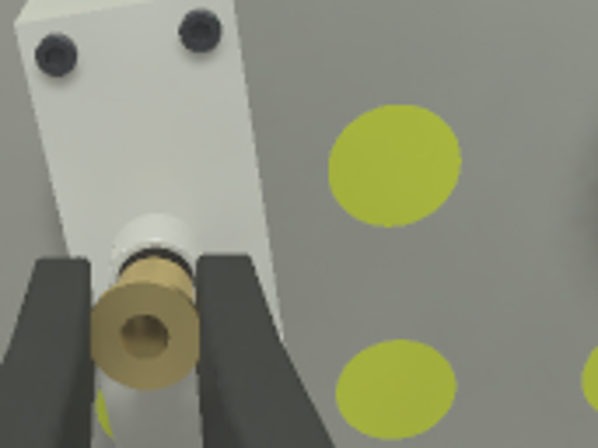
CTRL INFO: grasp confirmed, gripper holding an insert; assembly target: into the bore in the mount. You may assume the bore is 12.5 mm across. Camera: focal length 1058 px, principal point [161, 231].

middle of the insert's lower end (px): [155, 294]
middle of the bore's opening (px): [156, 282]
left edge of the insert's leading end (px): [116, 291]
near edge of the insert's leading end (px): [157, 257]
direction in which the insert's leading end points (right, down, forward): [0.08, -0.30, 0.95]
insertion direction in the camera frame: [0.02, -0.44, 0.90]
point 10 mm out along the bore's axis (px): [154, 314]
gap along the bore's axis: 4.1 mm
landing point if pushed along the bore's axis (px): [155, 282]
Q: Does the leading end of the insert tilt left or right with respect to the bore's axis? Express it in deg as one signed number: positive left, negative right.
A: -4
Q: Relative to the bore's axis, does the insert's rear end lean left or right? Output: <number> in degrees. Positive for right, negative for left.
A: -4
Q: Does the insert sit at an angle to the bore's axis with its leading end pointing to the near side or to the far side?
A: far side
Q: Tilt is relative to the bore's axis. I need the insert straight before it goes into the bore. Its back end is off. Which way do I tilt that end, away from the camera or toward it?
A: Away from the camera.
